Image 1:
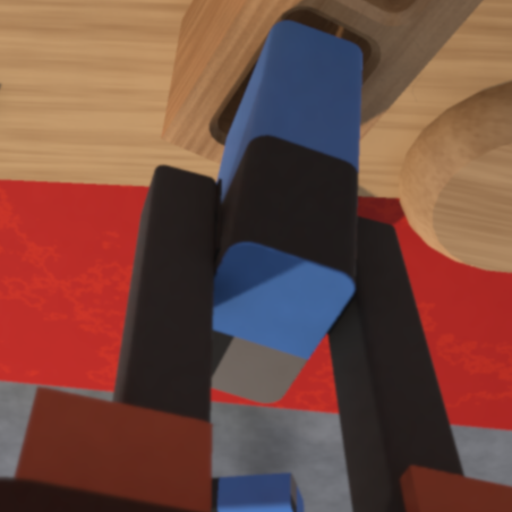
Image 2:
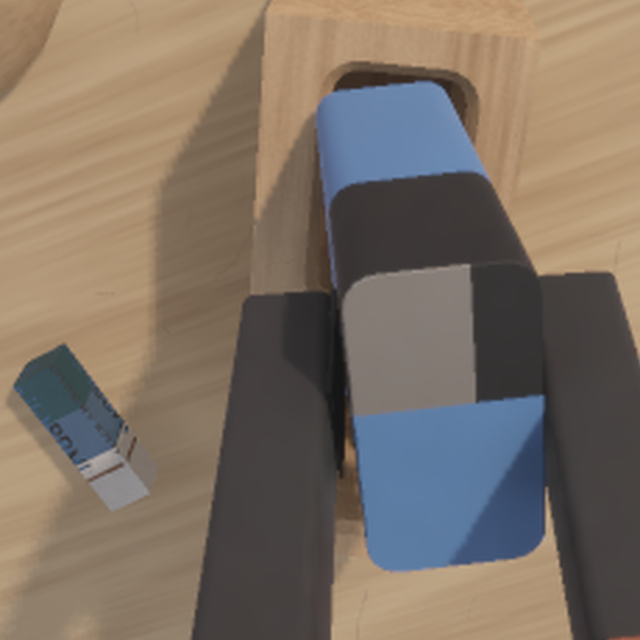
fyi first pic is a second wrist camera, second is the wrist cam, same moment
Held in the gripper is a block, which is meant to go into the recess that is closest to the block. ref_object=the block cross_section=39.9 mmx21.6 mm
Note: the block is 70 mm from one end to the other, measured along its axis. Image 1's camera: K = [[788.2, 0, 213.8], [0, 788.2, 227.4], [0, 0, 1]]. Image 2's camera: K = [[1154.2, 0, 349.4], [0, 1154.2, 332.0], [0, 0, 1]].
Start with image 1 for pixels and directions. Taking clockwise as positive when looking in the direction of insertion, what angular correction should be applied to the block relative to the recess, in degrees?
10°
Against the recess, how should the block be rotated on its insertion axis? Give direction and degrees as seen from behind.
Clockwise 10°
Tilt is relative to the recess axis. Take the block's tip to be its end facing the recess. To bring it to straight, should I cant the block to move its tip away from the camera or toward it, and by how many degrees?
Tip toward the camera, 3°
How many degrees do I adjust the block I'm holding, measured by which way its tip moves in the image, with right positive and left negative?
-5°
